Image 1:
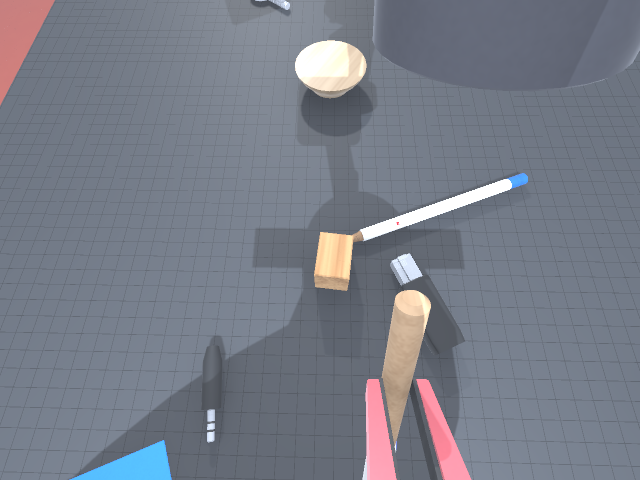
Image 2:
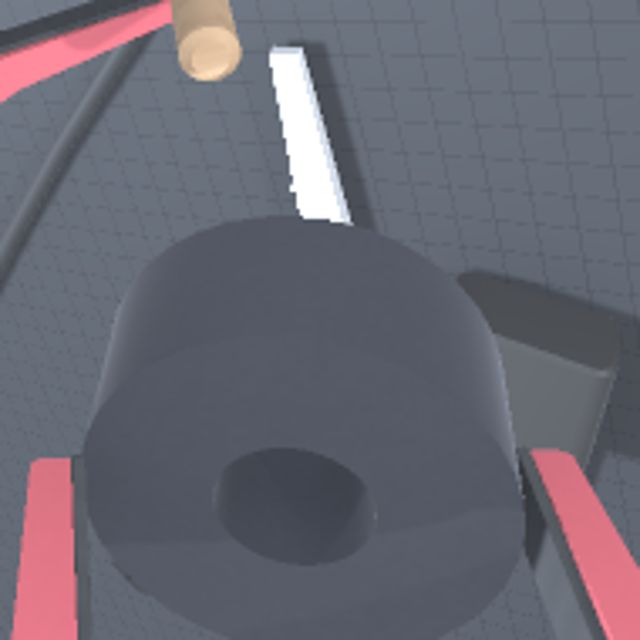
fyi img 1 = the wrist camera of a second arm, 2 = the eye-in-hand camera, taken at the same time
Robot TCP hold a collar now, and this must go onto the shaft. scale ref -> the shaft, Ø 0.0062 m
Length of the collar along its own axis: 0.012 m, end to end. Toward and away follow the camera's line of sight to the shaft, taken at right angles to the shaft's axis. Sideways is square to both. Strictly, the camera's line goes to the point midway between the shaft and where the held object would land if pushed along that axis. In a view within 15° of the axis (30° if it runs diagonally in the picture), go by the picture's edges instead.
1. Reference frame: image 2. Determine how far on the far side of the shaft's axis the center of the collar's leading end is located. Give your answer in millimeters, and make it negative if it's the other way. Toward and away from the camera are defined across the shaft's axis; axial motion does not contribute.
3

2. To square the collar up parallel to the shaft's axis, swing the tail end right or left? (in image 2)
Right

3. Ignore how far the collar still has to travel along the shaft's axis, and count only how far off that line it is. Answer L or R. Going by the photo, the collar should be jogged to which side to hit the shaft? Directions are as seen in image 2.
L

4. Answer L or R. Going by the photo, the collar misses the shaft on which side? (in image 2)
R
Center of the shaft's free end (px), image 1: (413, 297)
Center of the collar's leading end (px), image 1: (492, 38)
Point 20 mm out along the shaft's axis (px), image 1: (435, 195)
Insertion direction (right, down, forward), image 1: [0.00, 0.81, 0.58]
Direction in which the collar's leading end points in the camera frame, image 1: [0.06, 0.68, 0.73]
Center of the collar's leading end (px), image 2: (300, 370)
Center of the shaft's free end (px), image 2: (210, 59)
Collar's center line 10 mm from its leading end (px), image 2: (294, 487)
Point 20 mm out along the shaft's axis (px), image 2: (235, 178)
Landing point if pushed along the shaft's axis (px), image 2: (232, 82)
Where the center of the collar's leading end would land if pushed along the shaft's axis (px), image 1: (429, 292)

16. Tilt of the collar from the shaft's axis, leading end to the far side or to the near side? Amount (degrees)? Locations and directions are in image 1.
11° to the far side

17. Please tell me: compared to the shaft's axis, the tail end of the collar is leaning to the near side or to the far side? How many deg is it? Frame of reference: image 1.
11° to the near side

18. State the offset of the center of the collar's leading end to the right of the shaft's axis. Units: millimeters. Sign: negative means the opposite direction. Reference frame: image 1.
2

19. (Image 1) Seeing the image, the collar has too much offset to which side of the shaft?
The right
